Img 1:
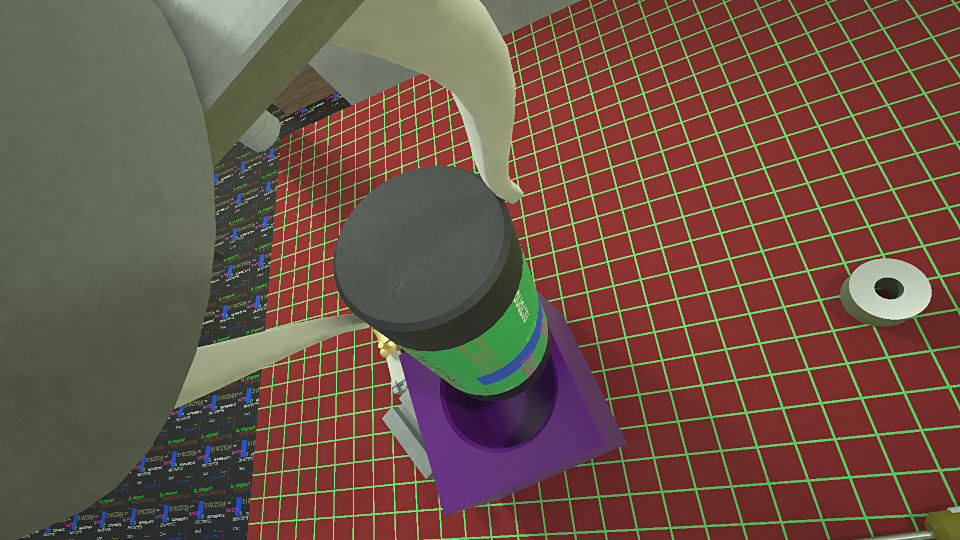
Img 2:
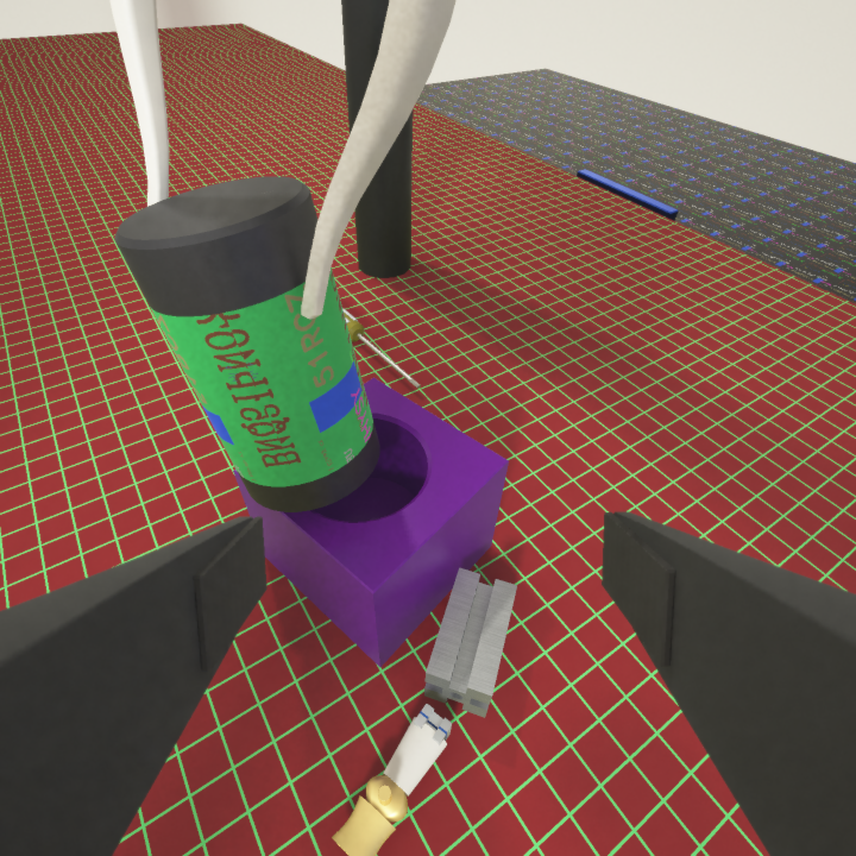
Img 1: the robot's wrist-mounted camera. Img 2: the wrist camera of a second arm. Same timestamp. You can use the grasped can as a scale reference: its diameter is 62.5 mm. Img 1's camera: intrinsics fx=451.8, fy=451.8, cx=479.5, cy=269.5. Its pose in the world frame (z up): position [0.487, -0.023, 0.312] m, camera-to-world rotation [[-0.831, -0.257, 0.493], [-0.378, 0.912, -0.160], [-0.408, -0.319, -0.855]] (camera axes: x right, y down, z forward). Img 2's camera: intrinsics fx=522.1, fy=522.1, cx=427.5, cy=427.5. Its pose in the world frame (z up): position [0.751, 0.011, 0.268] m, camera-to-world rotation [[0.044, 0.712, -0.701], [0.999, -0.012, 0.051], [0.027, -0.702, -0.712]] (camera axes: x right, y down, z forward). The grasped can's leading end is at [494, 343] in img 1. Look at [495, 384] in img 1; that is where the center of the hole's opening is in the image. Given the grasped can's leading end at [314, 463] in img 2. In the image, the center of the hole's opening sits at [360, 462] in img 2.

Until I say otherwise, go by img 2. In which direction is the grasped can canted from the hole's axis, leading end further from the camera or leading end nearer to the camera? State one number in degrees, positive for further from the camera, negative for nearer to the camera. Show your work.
If it were straight, the grasped can would be seen about 42° from end-on
It's seen about 51° from end-on
Its tail end leans 51 - 42 = 9° further from the camera, so its leading end points nearer to the camera
=> -9
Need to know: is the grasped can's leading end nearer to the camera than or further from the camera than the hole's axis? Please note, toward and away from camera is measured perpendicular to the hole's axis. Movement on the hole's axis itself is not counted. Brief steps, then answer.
Img 2: leading end at [314, 463], hole at [360, 462]
Img 1: leading end at [494, 343], hole at [495, 384]
Let g be the gap along the axis, d the offset away from img 2's camera, and s the offset to the right in img 2
s ≈ -21.0 mm
In img 2 it looks 1.9 mm out along the axis: 0.66 g + 0.75 d + 0.05 s = 1.9
In img 1 it looks 6.0 mm out along the axis: 0.39 g - 0.92 d - 0.04 s = 6.0
Solving: g = 7.3 mm, d = -2.5 mm
=> nearer
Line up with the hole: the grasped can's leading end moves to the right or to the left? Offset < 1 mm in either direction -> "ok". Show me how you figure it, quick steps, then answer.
Leading end at [314, 463], hole at [360, 462]
Gap along the axis ≈ 7.3 mm
Pushed straight in, it lands at [316, 473]
Its miss has a component of 44.9 px to the left
Scale that way ≈ 2.14 px/mm
Offset = 44.9 / 2.14 = 21.0 mm
=> right
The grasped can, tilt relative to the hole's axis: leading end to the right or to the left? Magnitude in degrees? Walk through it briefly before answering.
Leading end at [314, 463]
50 mm back along its center line: [278, 372]
If it were straight, that would be at [298, 379]
The difference has a component of 18.9 px to the left
At about 2.6 px/mm, that's 18.9 / 2.6 = 7.3 mm
Its tail end leans asin(7.3 / 50) = 8° that way, so its leading end points to the right
=> 8° right
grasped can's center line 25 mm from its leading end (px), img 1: [483, 328]
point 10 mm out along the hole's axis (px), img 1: [488, 382]
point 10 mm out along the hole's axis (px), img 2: [358, 448]
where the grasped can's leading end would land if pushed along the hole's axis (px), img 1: [499, 345]
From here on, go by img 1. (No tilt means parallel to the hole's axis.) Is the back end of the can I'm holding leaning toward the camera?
Yes.
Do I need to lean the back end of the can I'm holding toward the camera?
No.
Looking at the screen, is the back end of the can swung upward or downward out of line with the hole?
upward
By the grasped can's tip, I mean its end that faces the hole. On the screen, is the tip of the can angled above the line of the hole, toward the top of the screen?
No
